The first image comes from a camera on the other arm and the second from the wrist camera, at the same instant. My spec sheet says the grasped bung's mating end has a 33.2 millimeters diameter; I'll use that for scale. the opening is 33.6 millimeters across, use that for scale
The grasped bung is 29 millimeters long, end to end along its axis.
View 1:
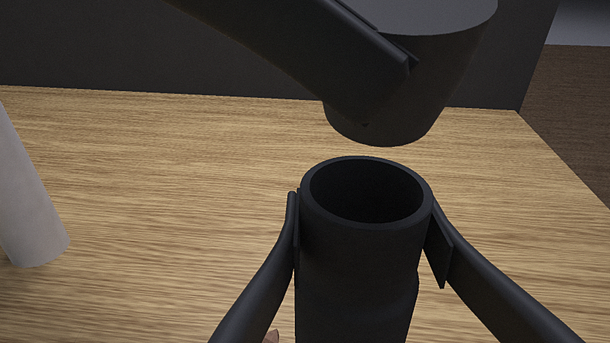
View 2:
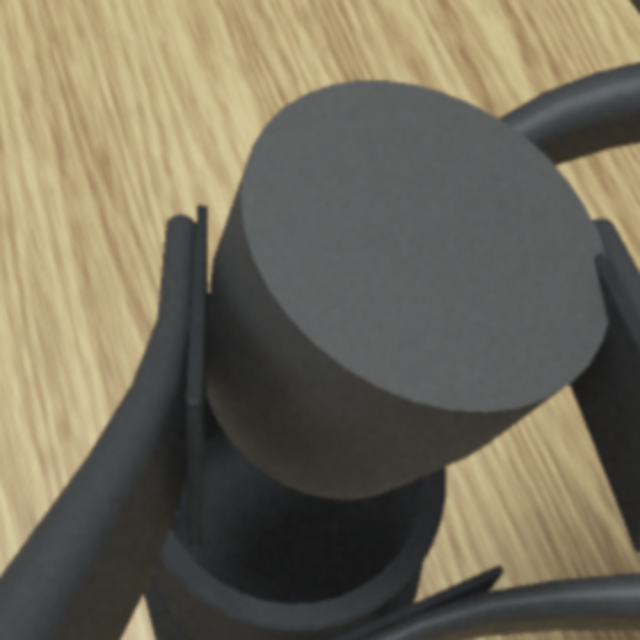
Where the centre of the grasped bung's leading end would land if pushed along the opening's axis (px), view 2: (309, 453)

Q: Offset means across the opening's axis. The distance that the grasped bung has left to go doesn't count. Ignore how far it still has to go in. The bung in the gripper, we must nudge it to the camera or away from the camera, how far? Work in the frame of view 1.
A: Away from the camera, 2.7 mm.

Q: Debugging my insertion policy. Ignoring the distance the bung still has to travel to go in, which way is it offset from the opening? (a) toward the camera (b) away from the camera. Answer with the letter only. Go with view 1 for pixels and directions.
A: a
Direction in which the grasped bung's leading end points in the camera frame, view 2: [-0.24, 0.61, 0.76]
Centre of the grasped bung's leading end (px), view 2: (323, 376)

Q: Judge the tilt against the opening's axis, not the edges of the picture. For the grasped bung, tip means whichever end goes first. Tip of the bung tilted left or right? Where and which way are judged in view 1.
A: Left

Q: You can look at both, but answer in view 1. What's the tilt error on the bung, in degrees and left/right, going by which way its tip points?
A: 3° left
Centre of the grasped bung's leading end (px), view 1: (377, 109)
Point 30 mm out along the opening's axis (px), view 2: (303, 373)

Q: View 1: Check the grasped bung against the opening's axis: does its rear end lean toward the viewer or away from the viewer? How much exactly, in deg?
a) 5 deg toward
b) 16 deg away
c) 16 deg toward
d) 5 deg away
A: c

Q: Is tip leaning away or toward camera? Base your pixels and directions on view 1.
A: away
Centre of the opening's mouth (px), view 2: (289, 464)
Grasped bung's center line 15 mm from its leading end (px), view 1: (388, 55)
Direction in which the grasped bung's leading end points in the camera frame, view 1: [0.01, 0.66, 0.75]
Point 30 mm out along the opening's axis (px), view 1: (376, 89)
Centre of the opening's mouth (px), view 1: (365, 186)
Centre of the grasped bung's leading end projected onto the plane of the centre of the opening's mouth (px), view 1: (367, 192)
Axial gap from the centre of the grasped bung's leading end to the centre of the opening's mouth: 25.7 mm
